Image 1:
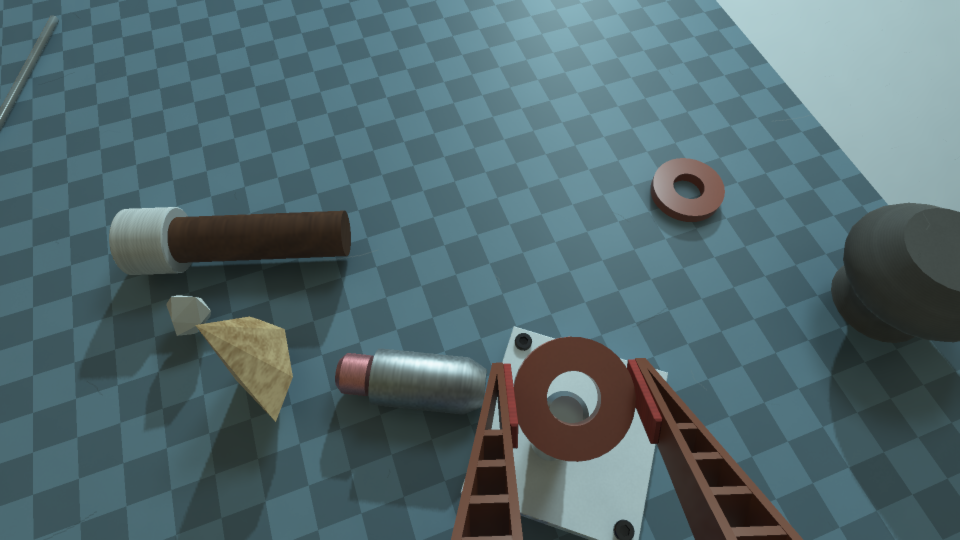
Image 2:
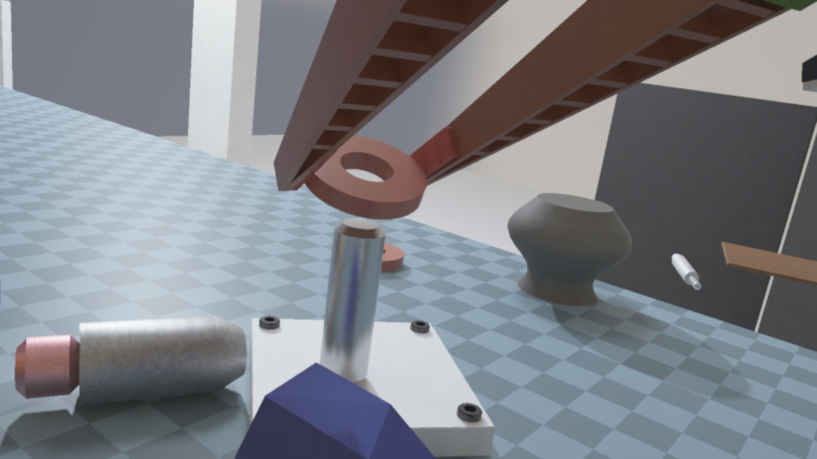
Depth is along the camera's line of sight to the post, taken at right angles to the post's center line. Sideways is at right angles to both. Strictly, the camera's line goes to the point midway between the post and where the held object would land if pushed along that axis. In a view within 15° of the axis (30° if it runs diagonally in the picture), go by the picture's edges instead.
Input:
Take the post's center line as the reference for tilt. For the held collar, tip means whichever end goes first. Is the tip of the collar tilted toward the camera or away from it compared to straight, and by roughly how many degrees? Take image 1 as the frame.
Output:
Away from the camera, 18.3°
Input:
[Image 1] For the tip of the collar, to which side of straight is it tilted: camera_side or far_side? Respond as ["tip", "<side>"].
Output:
["tip", "far_side"]
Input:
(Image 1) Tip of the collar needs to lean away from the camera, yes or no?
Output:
No
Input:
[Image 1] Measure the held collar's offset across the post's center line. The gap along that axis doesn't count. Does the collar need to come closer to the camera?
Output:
Yes.
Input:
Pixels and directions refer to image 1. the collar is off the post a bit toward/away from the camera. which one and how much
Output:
away, 1.8 mm
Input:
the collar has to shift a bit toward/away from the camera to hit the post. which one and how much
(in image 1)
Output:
toward, 1.8 mm
